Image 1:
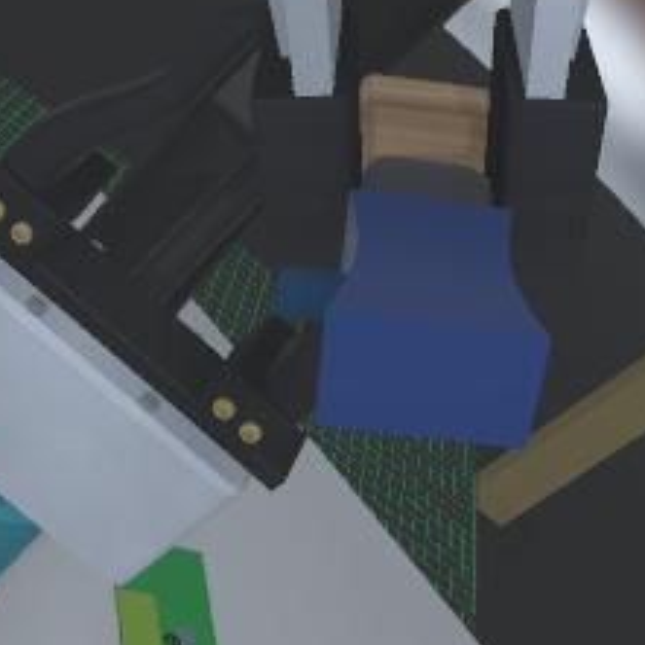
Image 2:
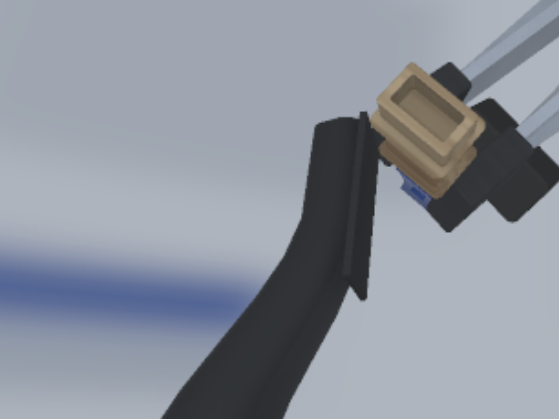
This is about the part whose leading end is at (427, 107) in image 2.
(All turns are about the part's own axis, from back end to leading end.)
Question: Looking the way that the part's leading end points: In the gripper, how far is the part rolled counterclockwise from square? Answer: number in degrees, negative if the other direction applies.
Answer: -7
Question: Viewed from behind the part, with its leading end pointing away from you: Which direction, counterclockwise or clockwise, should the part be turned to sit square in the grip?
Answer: Counterclockwise
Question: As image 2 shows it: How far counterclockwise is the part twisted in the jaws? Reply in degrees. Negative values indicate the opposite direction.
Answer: 7
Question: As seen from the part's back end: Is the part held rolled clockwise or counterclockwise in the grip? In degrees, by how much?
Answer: Clockwise, 7 deg
